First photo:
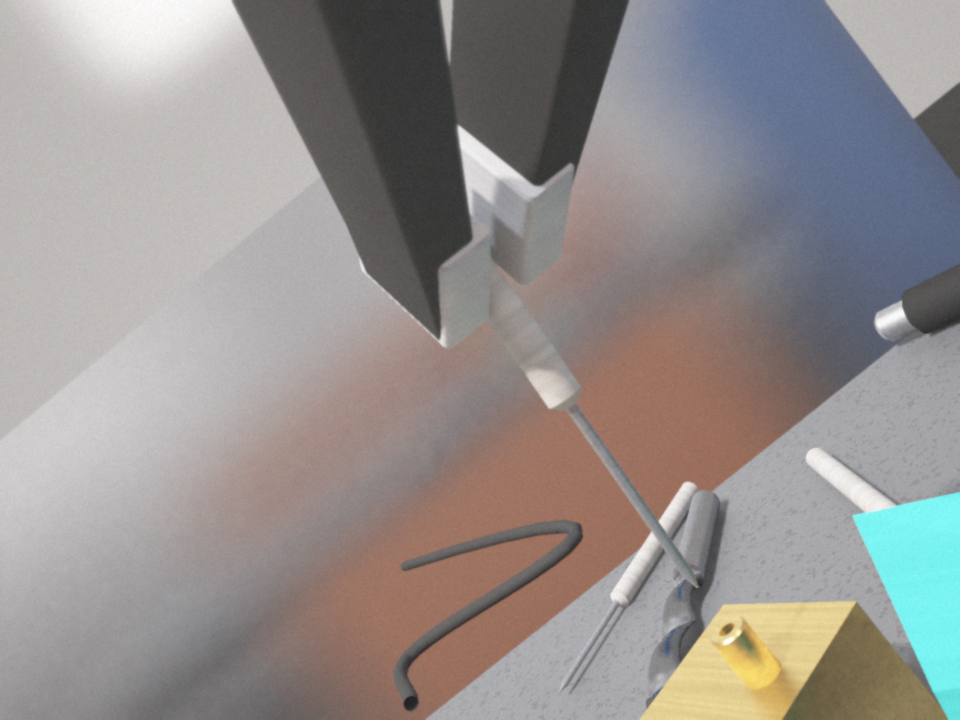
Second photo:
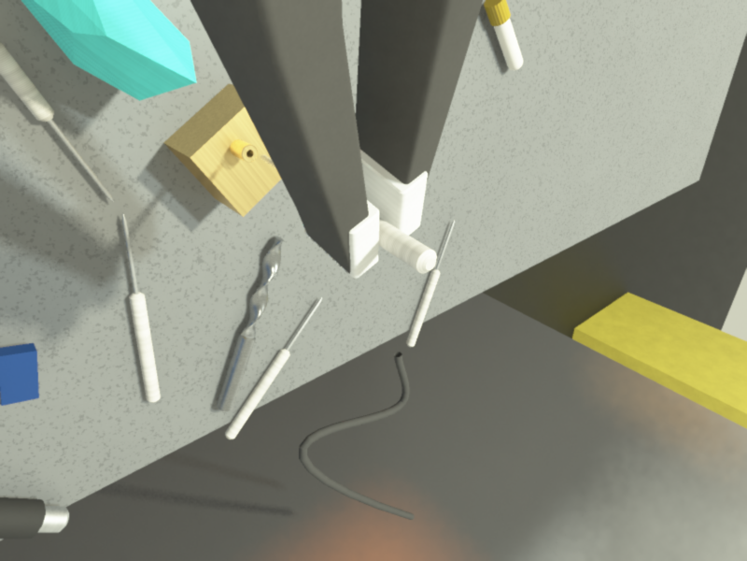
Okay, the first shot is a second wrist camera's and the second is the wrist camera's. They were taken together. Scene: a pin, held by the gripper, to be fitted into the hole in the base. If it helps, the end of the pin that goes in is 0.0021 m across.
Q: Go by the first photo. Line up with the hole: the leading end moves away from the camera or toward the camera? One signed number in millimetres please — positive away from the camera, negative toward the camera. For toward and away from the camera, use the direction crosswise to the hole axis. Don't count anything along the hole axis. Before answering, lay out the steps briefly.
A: The first photo: leading end at [697, 587], hole at [726, 629]
The second photo: leading end at [259, 154], hole at [250, 153]
Let g be the gap along the axis, d the offset away from the first photo's camera, and s the offset to the right in the first photo
s ≈ 0.7 mm
In the first photo it looks 8.2 mm out along the axis: 0.89 g + 0.45 d = 8.2
In the second photo it looks -1.2 mm across the axis (down is positive): 0.83 d + 0.56 s = -1.2
Solving: g = 10.2 mm, d = -1.9 mm
Answer: 1.9
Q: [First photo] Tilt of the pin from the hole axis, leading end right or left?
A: left
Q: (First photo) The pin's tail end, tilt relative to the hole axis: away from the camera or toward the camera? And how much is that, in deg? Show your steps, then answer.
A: Leading end at [697, 587]
50 mm back along its center line: [534, 353]
If it were straight, that would be at [518, 366]
The difference has a component of 1.3 px away from the camera
At about 0.62 px/mm, that's 1.3 / 0.62 = 2.1 mm
Its tail end leans asin(2.1 / 50) = 2° that way, so its leading end points toward the camera
Answer: away, 2°
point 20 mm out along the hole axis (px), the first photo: [657, 544]
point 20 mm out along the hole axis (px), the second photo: [274, 165]
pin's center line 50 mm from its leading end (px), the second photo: [324, 196]
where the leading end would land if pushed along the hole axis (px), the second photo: [247, 149]
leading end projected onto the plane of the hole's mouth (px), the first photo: [733, 631]
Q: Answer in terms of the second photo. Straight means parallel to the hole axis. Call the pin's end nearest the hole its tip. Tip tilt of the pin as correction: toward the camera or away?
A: As correction, the tip should be tilted 2° toward the camera.
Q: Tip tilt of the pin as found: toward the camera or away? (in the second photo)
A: As found, the tip is tilted 2° away from the camera.
